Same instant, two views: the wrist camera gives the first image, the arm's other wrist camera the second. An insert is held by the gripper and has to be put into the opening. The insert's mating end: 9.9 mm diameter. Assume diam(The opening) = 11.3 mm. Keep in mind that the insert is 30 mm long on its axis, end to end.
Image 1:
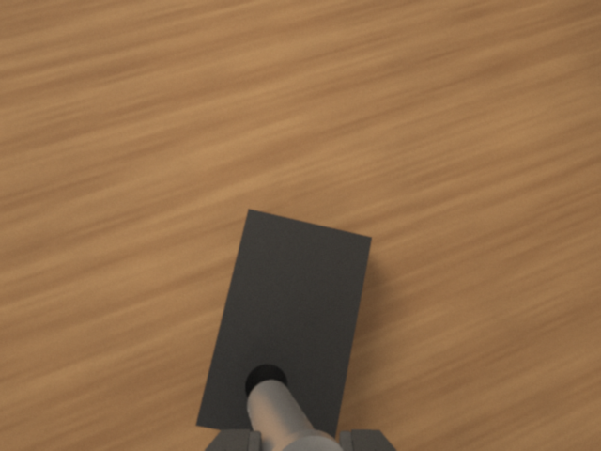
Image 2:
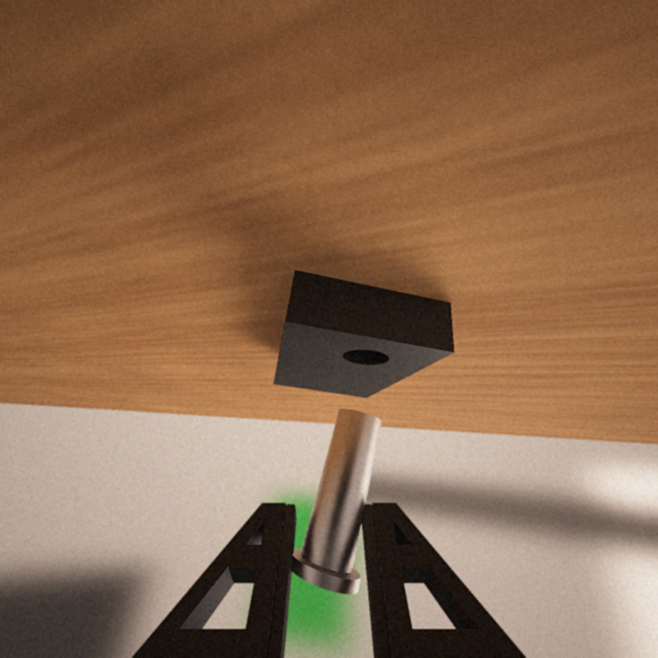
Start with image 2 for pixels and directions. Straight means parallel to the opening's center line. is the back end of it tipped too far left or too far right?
left
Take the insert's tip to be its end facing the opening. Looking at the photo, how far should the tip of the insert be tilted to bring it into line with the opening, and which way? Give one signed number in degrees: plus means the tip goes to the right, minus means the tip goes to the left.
-10°
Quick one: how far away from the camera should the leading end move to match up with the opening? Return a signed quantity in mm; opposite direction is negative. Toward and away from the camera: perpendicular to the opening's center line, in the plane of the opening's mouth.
-0.5
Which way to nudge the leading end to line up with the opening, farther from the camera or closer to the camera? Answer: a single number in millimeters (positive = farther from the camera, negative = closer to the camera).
-0.5
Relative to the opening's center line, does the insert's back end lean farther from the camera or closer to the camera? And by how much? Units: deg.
3 degrees closer
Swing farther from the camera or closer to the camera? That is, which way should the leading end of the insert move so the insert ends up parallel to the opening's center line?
closer
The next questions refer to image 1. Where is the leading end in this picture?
[269, 403]
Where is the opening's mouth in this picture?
[266, 386]
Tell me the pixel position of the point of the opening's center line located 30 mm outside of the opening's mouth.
[267, 439]
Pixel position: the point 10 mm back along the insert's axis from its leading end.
[279, 423]
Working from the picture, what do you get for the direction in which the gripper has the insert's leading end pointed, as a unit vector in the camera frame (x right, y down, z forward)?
[-0.28, 0.09, 0.96]
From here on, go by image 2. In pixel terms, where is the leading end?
[359, 416]
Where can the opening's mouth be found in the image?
[365, 357]
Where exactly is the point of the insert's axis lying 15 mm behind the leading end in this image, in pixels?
[342, 488]
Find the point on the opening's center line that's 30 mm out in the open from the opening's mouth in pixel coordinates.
[358, 497]
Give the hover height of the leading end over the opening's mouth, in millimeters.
13.9
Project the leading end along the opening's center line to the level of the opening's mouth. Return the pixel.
[363, 358]
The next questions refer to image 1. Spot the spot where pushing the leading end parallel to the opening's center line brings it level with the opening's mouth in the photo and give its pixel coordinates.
[268, 383]
